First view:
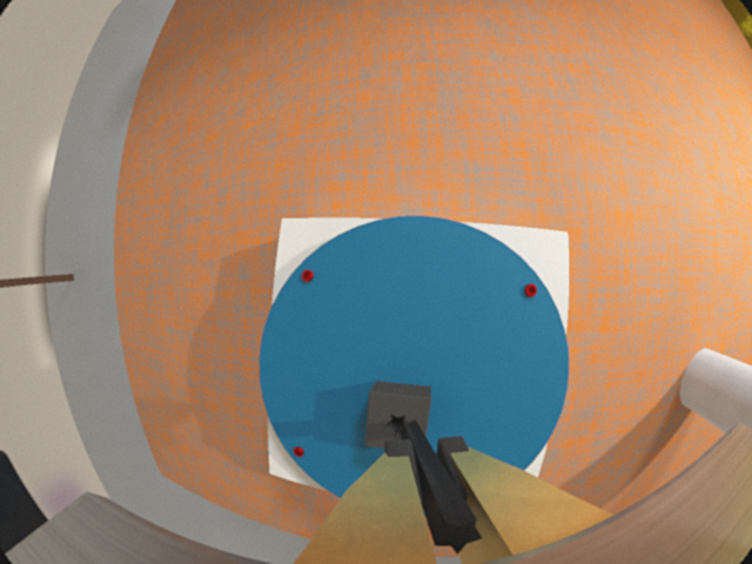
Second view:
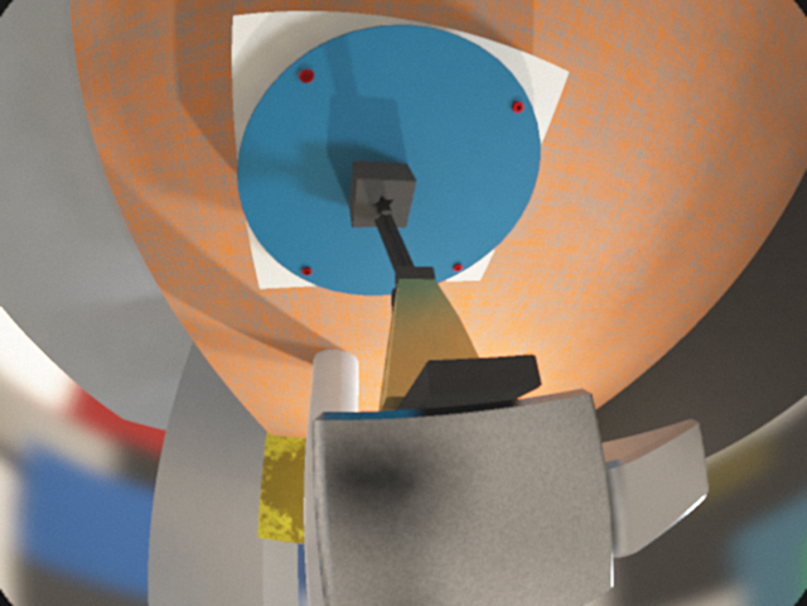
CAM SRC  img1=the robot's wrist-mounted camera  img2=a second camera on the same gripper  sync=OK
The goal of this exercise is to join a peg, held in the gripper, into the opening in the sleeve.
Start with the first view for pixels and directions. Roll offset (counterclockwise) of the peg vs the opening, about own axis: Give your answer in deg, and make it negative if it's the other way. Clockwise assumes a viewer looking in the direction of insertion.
6
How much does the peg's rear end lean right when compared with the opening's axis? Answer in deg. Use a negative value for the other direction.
9
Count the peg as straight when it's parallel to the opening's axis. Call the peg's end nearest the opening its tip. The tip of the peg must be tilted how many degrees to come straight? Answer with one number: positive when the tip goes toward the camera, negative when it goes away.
+10°
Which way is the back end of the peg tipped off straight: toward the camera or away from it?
The back end is tipped toward the camera.
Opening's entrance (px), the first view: (396, 423)
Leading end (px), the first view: (409, 427)
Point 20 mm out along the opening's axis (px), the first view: (389, 446)
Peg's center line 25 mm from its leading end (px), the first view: (418, 449)
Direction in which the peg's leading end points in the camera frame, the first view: [0.00, 0.24, 0.97]
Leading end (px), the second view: (383, 218)
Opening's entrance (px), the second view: (383, 205)
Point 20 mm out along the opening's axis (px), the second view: (392, 233)
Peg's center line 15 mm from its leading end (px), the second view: (394, 245)
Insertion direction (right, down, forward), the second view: [-0.21, -0.76, 0.61]
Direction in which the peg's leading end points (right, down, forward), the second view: [-0.33, -0.84, 0.43]
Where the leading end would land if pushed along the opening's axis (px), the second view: (382, 215)
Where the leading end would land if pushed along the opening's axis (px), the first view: (409, 425)
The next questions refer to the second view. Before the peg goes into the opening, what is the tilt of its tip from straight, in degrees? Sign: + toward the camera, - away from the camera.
+13°
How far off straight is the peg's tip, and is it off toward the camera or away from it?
13°, toward the camera
